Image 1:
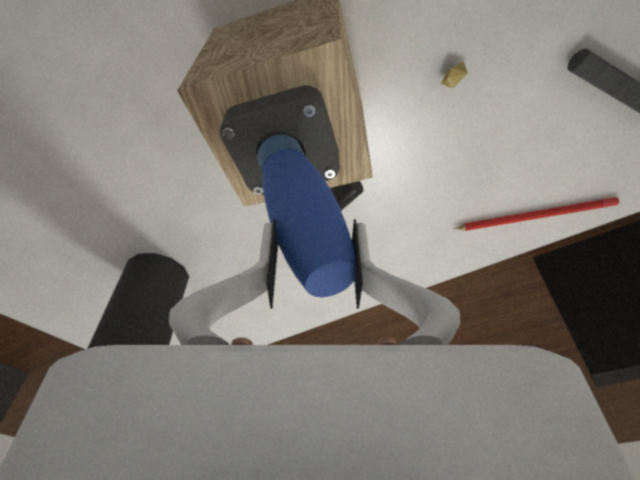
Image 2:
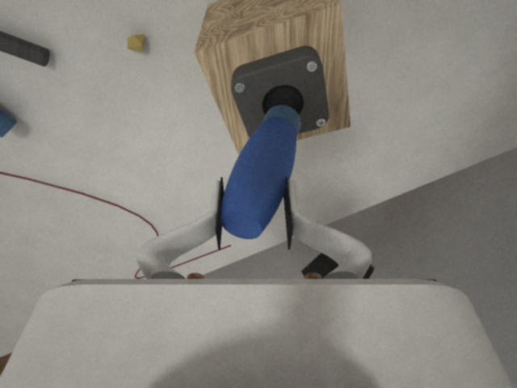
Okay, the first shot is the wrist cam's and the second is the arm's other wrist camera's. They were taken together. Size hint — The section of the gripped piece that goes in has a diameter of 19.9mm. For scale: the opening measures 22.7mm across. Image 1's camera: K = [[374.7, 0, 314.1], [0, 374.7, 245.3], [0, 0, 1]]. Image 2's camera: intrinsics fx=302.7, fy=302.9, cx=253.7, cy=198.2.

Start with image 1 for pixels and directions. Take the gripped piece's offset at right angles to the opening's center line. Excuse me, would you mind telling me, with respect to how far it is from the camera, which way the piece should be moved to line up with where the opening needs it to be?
Farther from the camera
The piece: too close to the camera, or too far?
Too close
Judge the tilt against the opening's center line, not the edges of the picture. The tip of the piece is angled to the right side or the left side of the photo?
It is angled to the left side.
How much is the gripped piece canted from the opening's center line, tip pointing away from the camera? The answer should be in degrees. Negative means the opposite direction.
+4
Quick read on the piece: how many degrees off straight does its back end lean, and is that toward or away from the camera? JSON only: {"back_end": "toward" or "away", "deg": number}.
{"back_end": "toward", "deg": 4}
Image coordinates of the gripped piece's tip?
[279, 154]
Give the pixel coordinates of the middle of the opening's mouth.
[280, 153]
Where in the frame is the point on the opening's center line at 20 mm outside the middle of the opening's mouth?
[277, 179]
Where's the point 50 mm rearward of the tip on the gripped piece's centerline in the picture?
[309, 228]
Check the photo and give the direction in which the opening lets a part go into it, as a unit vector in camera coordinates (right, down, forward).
[0.02, -0.73, 0.68]
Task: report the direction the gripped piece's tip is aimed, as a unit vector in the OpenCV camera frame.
[-0.28, -0.70, 0.66]
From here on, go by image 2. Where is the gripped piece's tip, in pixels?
[283, 120]
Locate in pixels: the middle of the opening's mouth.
[282, 104]
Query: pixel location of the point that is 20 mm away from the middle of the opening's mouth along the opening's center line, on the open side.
[286, 125]
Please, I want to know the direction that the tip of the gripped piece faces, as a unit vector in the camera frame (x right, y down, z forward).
[0.28, -0.71, 0.64]
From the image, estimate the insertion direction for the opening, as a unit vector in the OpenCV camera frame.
[-0.02, -0.74, 0.68]
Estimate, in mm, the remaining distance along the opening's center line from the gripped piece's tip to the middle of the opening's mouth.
8 mm
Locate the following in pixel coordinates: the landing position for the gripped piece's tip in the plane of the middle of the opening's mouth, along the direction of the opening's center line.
[282, 112]
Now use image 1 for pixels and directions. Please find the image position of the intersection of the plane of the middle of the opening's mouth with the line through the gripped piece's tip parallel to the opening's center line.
[280, 144]
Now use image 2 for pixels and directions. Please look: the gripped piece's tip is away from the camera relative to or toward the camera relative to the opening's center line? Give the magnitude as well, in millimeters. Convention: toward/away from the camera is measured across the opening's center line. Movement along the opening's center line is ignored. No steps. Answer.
Away, 5 mm
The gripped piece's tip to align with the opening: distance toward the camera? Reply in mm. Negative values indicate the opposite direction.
+5
